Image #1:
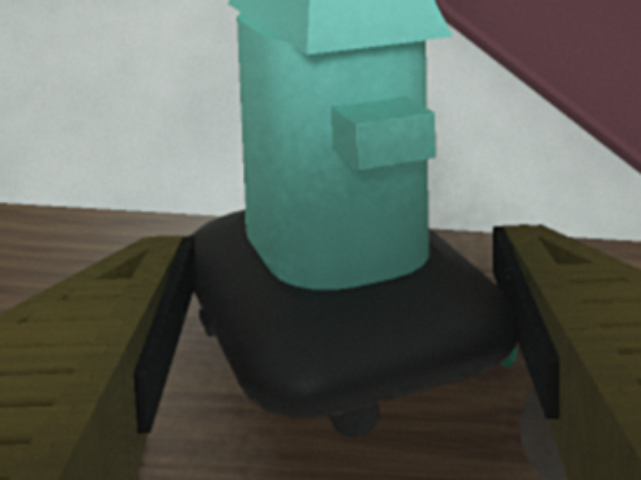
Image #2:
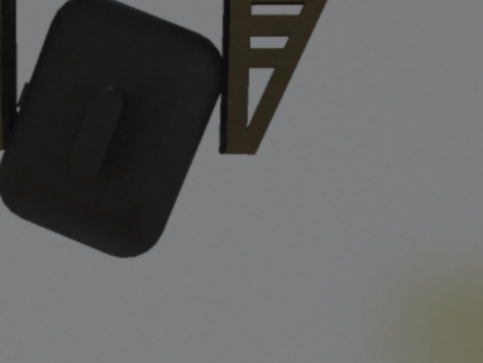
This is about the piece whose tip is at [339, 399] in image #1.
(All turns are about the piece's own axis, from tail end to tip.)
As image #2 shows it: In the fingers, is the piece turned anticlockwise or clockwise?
Clockwise
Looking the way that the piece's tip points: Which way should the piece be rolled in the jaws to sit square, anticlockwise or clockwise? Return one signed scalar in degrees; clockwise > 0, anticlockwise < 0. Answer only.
21
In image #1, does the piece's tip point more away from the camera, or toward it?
Away
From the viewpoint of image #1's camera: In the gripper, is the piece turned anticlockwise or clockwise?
Anticlockwise
